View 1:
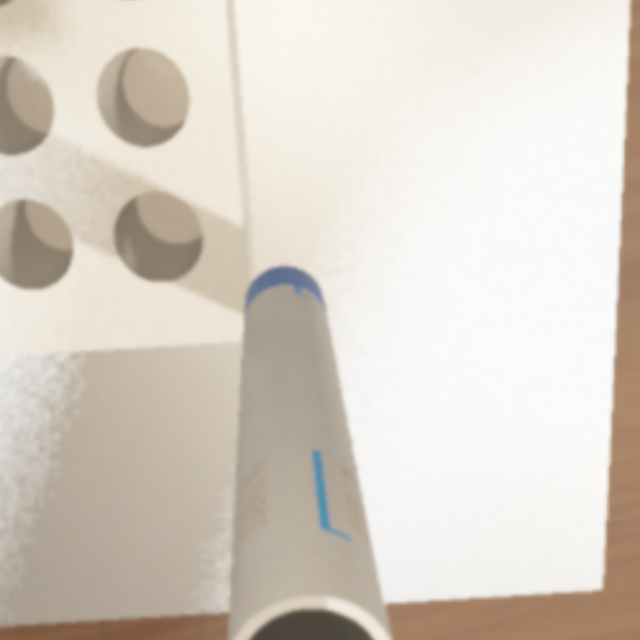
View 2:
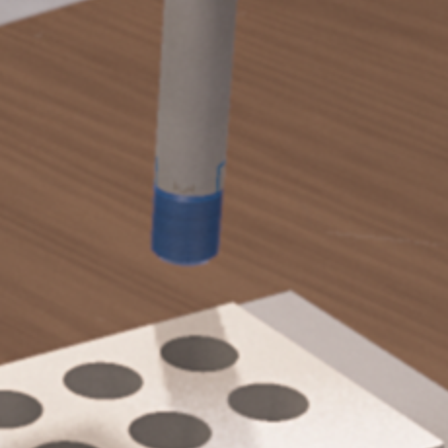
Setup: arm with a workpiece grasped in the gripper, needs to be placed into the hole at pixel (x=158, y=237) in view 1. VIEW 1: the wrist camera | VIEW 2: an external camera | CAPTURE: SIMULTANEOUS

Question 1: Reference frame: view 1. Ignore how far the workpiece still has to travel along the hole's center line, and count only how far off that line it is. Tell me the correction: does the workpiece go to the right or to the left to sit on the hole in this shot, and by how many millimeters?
To the left, 16 millimeters
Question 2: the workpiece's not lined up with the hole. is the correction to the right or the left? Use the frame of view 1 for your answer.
to the left
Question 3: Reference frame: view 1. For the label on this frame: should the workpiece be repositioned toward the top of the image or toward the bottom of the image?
Top
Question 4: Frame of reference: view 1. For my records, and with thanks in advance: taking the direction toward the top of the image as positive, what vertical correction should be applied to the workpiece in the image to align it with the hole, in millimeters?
+7 mm
